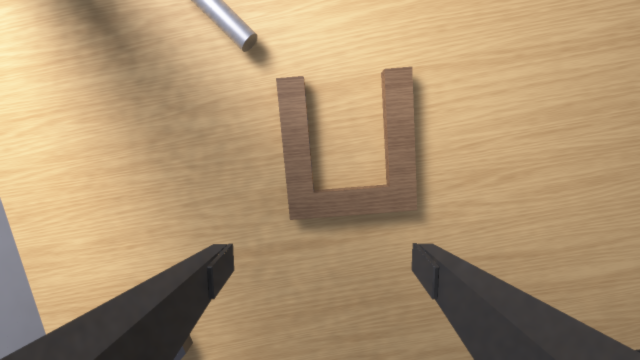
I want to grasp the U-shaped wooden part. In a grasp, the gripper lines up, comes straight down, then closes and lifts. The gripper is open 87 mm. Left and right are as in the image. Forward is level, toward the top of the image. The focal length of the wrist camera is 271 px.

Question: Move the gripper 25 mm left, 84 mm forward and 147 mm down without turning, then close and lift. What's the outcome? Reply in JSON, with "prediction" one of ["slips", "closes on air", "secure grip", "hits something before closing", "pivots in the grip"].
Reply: {"prediction": "secure grip"}
